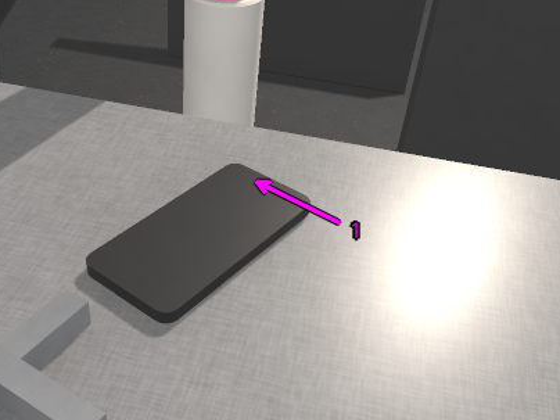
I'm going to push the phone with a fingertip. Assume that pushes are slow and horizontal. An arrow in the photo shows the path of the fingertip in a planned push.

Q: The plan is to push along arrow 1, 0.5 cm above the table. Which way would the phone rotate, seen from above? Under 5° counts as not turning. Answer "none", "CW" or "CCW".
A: CCW
